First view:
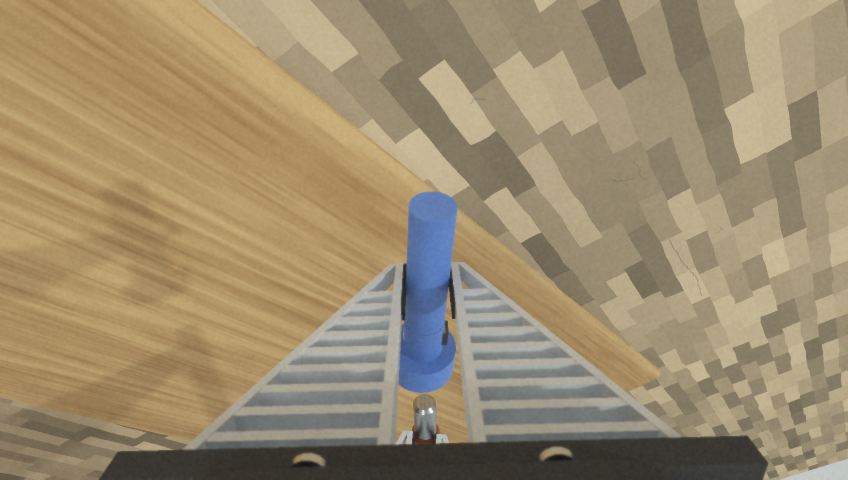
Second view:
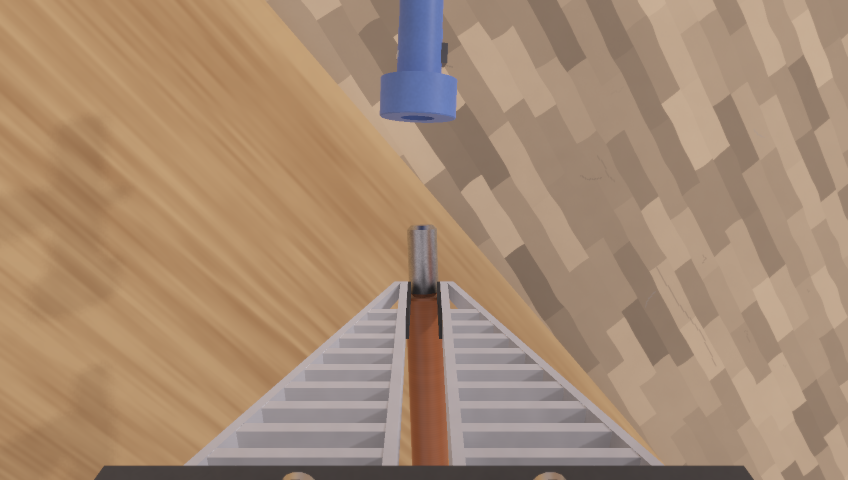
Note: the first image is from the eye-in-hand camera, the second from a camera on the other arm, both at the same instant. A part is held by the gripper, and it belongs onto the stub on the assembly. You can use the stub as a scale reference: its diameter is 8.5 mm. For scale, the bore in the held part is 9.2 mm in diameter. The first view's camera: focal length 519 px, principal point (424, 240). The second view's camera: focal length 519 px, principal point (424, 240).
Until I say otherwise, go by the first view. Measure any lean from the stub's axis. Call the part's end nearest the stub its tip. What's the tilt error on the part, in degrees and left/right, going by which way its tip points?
4° left
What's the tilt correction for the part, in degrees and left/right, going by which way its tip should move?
4° right
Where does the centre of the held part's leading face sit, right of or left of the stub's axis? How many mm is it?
Left, 0.5 mm
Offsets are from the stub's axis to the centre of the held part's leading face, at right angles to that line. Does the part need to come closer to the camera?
No.
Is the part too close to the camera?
Yes.
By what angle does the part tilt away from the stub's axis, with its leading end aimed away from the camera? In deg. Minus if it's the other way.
1
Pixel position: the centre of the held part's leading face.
(421, 364)
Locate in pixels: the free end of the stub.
(424, 402)
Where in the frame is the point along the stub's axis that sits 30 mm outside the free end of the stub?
(422, 352)
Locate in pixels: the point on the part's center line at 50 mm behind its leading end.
(429, 251)
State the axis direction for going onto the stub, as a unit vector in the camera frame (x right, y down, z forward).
[0.02, 0.75, 0.66]
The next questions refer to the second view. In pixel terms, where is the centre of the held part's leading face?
(417, 118)
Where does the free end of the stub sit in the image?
(421, 224)
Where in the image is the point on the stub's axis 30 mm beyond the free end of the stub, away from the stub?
(417, 116)
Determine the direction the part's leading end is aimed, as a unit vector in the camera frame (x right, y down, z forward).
[-0.04, 0.99, 0.10]
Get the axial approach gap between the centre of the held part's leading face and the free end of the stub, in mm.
29.1 mm
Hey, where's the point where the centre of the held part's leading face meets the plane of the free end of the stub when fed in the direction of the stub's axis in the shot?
(421, 225)
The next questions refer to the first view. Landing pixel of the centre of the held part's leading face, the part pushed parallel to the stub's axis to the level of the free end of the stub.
(423, 412)
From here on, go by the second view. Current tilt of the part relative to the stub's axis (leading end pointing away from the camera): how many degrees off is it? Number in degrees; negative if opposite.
1
